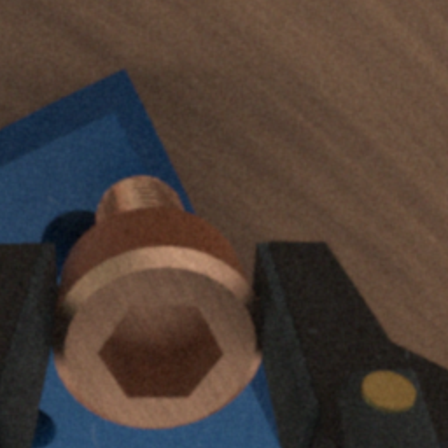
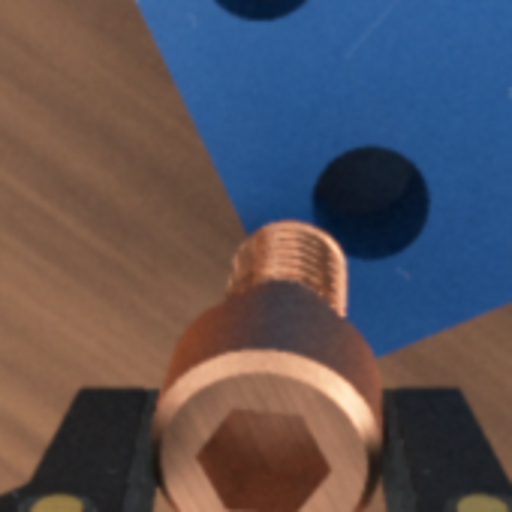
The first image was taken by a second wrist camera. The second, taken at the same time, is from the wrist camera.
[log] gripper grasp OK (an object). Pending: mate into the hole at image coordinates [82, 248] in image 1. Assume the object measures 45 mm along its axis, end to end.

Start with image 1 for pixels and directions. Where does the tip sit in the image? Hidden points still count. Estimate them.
x=139, y=216

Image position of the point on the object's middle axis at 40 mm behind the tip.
x=157, y=331

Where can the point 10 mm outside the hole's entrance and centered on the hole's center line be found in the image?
x=76, y=275

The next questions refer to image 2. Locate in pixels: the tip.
x=290, y=270

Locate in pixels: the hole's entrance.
x=370, y=203

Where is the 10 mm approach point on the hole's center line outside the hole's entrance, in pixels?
x=376, y=226

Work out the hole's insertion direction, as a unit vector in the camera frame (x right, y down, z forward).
[0.00, -0.19, 0.98]

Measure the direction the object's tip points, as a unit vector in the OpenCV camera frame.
[0.08, -0.29, 0.96]

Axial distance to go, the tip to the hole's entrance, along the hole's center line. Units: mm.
3.6 mm

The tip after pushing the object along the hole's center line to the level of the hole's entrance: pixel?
x=289, y=261

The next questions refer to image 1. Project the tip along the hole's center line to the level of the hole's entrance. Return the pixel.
x=140, y=207

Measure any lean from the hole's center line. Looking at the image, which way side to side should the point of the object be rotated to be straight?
Right

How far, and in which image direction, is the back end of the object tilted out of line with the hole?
3° to the right

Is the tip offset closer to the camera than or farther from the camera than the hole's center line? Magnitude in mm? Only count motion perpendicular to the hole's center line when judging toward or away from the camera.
closer, 10.3 mm

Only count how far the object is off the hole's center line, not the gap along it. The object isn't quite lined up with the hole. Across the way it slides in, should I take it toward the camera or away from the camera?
away

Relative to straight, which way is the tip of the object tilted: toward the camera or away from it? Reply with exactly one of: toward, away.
away

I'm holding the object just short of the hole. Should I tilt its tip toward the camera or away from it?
Toward the camera.

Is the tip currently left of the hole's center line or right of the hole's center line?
right

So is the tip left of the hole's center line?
no

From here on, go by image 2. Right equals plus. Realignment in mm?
12.4 mm
